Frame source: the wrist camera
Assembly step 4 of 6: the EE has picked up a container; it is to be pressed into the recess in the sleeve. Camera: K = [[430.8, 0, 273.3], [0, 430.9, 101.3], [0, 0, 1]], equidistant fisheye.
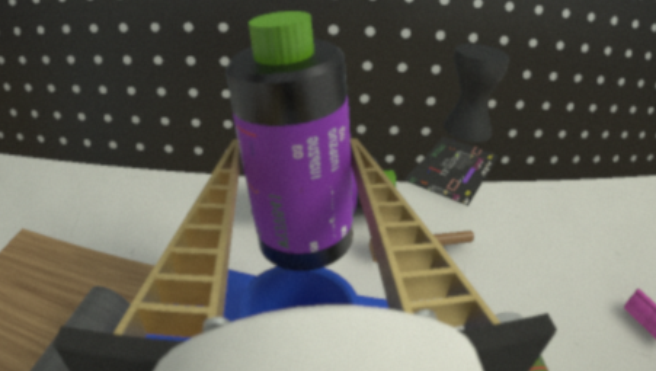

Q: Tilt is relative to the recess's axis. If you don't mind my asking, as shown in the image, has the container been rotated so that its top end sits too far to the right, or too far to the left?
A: Its top end sits 7° too far to the left.

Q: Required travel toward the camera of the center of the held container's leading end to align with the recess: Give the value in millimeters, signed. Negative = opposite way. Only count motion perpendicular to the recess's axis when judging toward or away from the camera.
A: +22.1

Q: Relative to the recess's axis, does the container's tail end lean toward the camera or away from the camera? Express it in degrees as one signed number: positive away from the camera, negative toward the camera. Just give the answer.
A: 0

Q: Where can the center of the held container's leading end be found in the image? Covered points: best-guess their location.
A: (306, 240)

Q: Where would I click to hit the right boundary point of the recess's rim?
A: (350, 306)

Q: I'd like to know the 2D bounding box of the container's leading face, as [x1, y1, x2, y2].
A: [264, 214, 348, 271]

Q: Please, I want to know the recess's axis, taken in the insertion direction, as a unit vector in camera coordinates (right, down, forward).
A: [0.00, 0.91, 0.42]

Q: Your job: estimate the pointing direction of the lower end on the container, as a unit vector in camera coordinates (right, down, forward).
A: [0.13, 0.91, 0.40]

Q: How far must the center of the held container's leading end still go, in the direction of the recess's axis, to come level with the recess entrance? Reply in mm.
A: 15.7 mm

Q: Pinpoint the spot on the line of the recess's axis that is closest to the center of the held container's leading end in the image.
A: (301, 279)

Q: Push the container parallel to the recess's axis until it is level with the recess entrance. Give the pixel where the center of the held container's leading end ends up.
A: (304, 266)

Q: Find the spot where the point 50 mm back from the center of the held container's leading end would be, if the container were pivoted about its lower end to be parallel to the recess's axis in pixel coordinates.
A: (311, 136)
